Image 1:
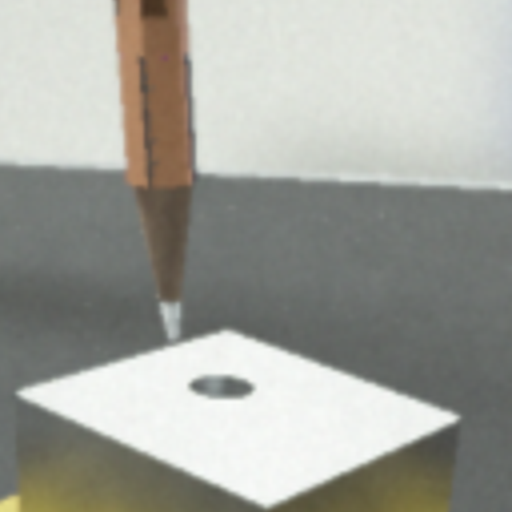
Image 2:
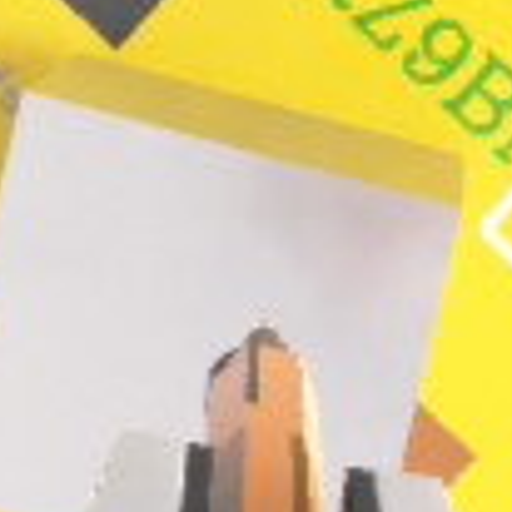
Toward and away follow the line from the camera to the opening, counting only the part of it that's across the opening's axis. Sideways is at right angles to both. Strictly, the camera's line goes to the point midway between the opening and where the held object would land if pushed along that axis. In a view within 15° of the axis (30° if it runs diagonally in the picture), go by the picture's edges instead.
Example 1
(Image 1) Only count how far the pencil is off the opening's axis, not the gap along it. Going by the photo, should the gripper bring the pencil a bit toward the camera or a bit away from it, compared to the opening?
A bit away from the camera, 8.3 mm.
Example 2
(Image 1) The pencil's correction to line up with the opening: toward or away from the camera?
Away
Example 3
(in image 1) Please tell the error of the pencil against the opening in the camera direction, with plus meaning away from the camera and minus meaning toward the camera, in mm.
-8.3 mm
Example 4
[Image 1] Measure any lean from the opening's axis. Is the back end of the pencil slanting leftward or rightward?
It slants leftward.
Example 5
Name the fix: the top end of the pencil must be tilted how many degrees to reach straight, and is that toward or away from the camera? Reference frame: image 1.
4 degrees toward the camera
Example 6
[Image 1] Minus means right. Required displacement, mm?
-7.9 mm
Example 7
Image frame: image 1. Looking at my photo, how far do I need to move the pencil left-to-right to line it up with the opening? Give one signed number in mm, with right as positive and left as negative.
+7.9 mm
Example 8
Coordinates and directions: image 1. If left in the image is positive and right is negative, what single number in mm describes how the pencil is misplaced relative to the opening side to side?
+7.9 mm
